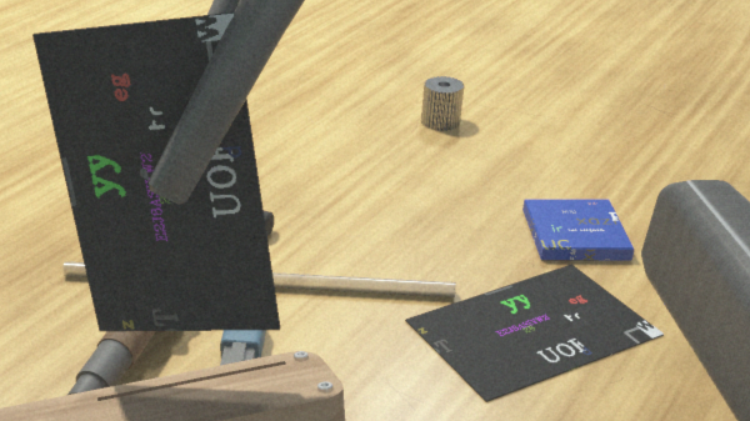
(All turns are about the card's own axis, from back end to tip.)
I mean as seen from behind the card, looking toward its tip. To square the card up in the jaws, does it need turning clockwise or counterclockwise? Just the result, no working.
counterclockwise
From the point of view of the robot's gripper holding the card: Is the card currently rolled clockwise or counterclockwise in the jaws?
clockwise
